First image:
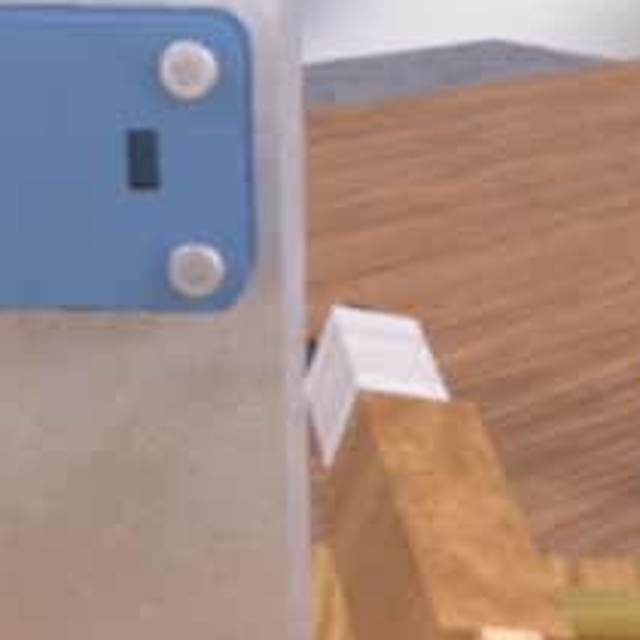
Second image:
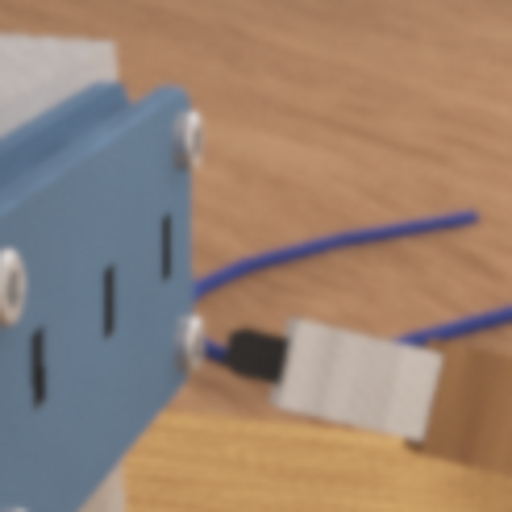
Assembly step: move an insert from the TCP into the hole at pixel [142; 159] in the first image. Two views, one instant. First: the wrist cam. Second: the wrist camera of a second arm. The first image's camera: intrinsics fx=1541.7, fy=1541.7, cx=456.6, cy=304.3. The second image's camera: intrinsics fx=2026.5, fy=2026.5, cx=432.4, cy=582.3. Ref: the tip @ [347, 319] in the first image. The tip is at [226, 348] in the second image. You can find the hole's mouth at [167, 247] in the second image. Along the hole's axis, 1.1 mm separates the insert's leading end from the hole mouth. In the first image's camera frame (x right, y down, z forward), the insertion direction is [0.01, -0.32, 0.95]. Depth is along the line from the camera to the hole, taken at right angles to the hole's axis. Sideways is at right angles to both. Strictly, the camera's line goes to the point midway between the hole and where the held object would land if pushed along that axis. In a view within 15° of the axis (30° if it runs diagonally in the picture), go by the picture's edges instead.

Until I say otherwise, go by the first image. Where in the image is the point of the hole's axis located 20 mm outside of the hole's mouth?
[101, 206]
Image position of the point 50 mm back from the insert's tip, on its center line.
[455, 627]
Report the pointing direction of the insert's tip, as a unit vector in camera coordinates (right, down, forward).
[-0.25, -0.53, 0.81]
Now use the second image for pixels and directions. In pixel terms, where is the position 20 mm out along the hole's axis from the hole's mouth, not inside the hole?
[352, 262]
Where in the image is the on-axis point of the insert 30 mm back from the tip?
[464, 404]
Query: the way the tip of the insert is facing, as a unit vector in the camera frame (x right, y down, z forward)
[-0.95, -0.21, -0.22]
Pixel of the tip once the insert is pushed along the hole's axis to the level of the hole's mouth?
[217, 347]
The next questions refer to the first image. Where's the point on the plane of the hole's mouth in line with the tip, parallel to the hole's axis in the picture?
[348, 316]
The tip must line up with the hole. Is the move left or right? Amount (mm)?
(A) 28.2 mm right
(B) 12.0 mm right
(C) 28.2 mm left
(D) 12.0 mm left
C
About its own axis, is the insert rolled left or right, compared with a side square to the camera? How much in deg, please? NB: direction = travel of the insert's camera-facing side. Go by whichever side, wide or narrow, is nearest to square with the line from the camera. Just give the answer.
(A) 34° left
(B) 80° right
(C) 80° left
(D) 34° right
D
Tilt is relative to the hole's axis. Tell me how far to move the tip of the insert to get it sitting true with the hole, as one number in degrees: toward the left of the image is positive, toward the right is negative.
-20°
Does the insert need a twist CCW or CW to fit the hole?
It needs a 17° twist CCW.
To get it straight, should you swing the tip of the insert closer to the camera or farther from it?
farther
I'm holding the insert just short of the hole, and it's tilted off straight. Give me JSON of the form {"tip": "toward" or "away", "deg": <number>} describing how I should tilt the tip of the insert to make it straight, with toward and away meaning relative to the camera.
{"tip": "away", "deg": 6}
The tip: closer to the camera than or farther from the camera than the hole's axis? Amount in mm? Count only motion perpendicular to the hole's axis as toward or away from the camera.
Farther, 5.8 mm
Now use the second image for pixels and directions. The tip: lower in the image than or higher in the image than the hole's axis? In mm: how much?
Lower, 10.6 mm
